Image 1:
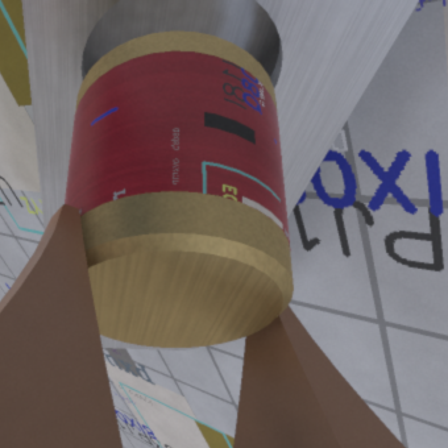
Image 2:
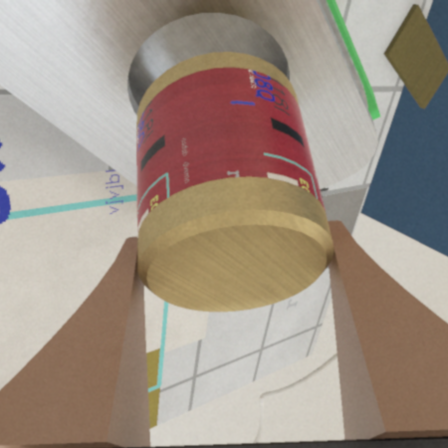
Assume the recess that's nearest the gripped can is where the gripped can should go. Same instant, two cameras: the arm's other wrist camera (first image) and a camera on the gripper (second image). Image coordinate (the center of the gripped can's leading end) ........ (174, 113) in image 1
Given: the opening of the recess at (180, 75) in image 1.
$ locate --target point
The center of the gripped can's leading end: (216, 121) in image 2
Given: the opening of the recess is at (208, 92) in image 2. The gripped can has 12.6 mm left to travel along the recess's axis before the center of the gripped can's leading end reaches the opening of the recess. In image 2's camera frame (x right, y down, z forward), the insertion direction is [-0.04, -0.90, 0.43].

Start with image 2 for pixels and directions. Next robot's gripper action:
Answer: Shift the gripped can 0.18 cm to the left. Then guide it straight in.

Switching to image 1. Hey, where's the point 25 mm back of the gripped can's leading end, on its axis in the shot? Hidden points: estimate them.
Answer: (173, 201)

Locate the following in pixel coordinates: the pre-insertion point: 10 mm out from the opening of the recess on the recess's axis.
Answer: (182, 106)

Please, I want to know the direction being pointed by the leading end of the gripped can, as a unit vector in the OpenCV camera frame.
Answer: [0.04, -0.91, 0.42]

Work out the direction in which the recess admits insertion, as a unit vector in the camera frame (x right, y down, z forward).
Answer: [0.00, -0.91, 0.42]

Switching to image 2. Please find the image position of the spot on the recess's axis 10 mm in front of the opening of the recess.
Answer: (210, 117)

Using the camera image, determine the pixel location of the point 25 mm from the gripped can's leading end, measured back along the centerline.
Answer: (225, 190)

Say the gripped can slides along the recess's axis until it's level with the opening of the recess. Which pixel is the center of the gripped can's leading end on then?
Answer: (214, 90)

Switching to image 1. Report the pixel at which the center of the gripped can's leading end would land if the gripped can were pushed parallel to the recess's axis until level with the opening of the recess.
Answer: (173, 74)
